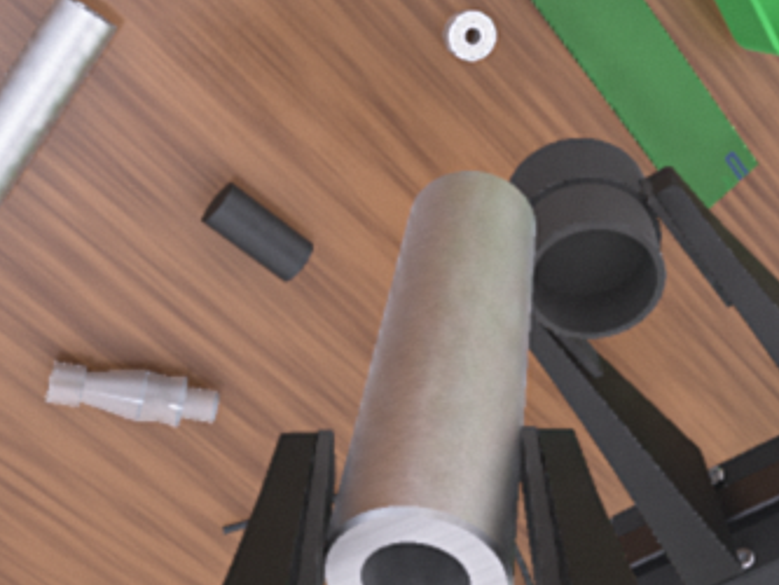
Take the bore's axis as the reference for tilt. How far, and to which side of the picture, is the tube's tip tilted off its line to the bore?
6° to the right

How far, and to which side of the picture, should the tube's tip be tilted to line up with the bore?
6° to the left

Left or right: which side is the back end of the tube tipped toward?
Left

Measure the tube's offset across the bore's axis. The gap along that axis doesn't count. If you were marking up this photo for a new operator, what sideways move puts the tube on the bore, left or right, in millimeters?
Right, 20.0 mm

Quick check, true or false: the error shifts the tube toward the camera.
True

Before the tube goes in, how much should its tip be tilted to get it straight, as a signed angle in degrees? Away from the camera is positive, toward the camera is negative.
-2°
